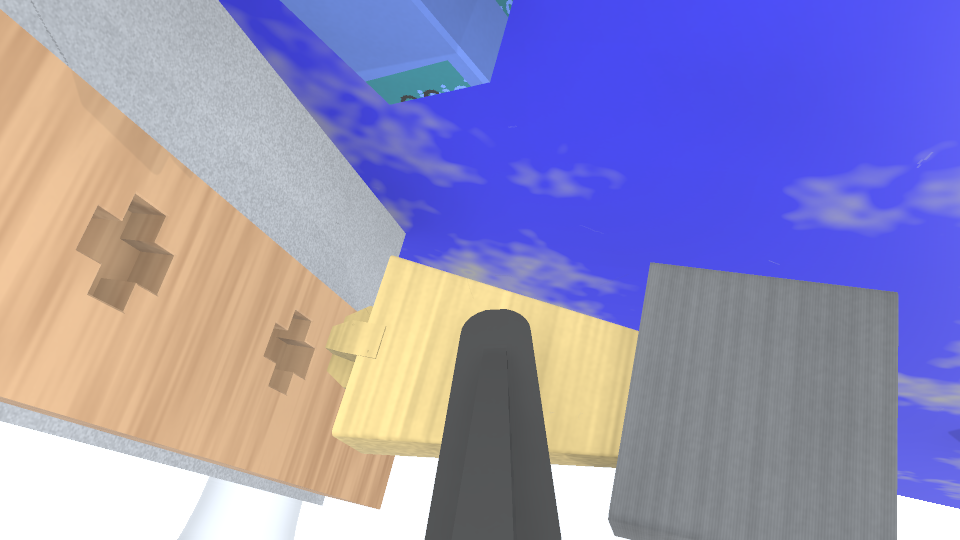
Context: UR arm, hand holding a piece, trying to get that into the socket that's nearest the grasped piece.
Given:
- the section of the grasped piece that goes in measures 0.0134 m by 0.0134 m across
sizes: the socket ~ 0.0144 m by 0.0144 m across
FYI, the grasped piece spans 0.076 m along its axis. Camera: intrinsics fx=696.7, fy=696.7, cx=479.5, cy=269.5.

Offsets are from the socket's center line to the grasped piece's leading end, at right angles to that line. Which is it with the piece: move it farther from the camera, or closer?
Move it farther from the camera, 11.9 mm.
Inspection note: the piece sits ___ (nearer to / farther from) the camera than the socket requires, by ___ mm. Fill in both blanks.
Nearer to, 11.9 mm
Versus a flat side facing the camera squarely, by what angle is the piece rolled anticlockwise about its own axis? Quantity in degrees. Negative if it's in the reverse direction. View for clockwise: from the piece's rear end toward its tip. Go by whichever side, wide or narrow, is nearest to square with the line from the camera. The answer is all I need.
-15.7
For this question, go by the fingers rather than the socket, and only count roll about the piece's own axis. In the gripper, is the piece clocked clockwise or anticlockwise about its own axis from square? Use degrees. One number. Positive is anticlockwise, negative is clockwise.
24.5
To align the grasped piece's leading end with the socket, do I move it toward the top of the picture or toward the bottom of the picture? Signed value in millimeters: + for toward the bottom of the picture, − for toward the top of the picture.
2.1
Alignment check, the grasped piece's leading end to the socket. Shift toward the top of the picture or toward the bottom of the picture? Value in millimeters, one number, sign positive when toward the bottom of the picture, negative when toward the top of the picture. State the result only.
2.1
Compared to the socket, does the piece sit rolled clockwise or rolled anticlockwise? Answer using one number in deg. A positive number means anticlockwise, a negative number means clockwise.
-2.1
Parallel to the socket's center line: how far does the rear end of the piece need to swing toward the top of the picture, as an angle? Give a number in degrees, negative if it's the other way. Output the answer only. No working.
0.9
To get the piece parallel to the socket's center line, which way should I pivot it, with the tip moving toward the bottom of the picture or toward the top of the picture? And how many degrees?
0.9° down
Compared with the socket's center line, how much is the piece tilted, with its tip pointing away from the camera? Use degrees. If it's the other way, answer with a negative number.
-3.4
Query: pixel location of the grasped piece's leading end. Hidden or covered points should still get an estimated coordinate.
(340, 347)
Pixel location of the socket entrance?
(291, 351)
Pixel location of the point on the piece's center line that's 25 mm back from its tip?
(490, 374)
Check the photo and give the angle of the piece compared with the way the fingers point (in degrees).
73.4
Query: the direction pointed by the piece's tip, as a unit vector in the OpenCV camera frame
[-0.95, -0.13, 0.30]
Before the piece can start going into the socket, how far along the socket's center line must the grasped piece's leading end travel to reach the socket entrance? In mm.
17.0 mm
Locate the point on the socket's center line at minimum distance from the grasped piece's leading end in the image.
(373, 365)
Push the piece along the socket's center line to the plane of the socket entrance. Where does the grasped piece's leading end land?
(253, 333)
